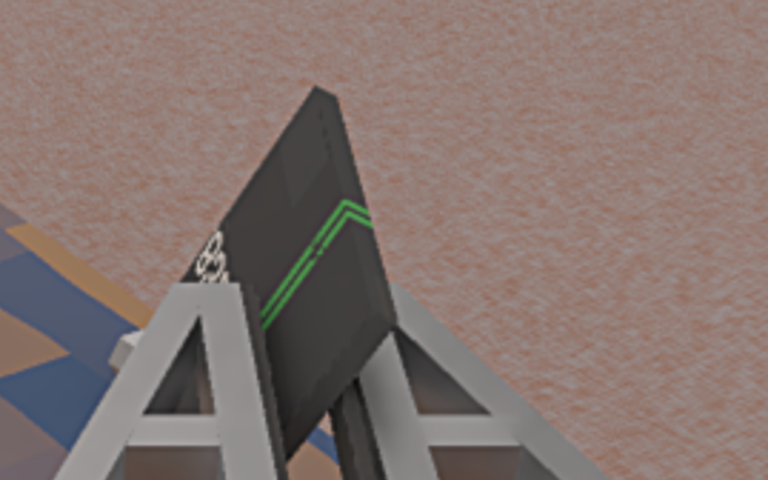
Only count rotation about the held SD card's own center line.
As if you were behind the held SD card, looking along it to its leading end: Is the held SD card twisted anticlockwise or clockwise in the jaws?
clockwise

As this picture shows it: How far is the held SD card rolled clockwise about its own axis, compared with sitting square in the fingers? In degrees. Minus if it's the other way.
+28

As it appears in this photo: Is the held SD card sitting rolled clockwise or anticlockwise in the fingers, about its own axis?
clockwise

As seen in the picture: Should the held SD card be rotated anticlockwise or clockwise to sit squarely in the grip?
anticlockwise
